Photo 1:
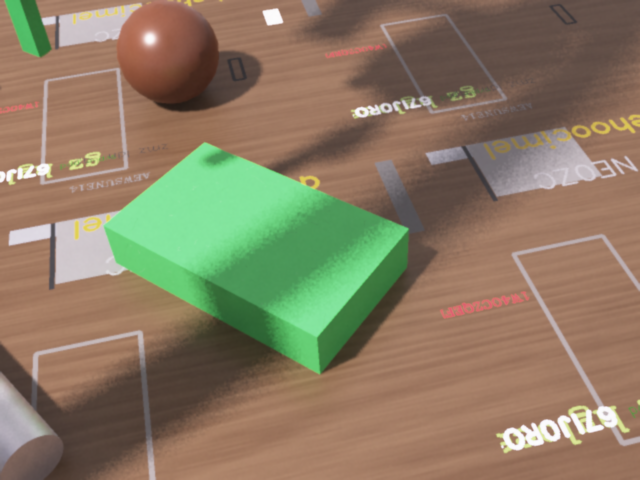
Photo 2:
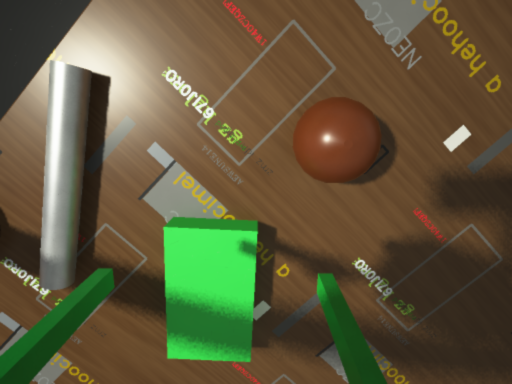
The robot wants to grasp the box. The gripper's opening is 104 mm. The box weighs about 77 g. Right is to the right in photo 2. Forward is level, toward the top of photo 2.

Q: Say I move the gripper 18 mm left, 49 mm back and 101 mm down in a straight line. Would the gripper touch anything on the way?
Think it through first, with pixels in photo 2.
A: Path of the gripper's tip: (215, 278) to (214, 268)
Height above the table: 125 mm to 24 mm
Nothing is in the way.
Answer: No.
